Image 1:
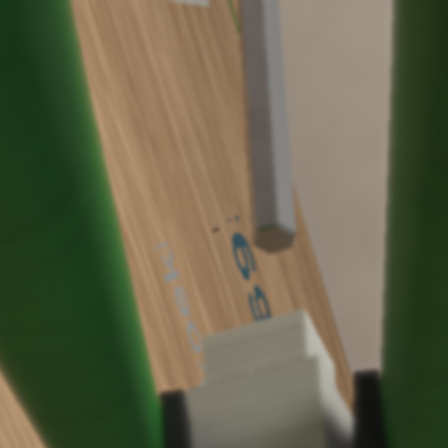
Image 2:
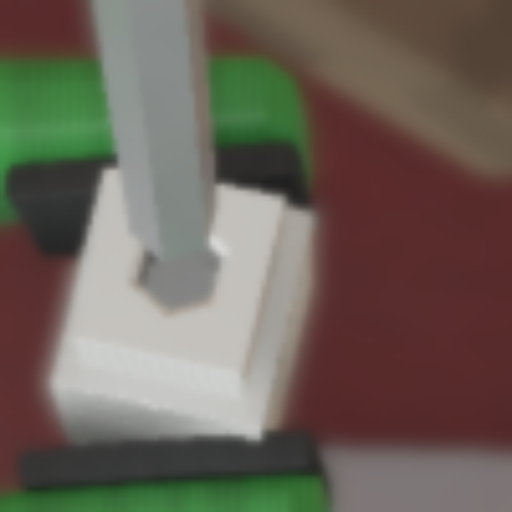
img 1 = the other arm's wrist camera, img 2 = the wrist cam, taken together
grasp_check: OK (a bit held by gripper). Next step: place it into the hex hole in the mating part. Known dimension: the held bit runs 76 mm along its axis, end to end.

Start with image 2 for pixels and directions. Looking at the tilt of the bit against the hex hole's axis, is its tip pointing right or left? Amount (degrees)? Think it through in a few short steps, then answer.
Tip at (173, 220)
30 mm back along its center line: (153, 50)
If it were straight, that would be at (154, 50)
The difference has a component of 0.6 px left
At about 21.03 px/mm, that's 0.6 / 21.03 = 0.0 mm
Its back end leans asin(0.0 / 30) = 0° that way
Answer: 0°
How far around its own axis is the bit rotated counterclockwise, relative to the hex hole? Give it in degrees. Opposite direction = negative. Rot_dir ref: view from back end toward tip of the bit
0
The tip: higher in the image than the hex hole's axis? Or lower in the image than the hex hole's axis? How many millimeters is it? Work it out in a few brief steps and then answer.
Tip at (173, 220), hex hole at (179, 267)
Gap along the axis ≈ 14.7 mm
Pushed straight in, it lands at (181, 287)
Its miss has a component of 20.3 px down in the image
Scale that way ≈ 16.41 px/mm
Offset = 20.3 / 16.41 = 1.2 mm
Answer: Lower, 1.2 mm
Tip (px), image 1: (273, 240)
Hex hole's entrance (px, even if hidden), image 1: (269, 351)
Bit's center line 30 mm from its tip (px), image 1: (260, 39)
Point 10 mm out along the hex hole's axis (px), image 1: (264, 275)
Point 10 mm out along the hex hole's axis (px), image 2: (174, 221)
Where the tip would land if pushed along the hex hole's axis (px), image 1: (281, 350)
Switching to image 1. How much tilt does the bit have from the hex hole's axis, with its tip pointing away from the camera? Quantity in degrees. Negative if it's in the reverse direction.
0
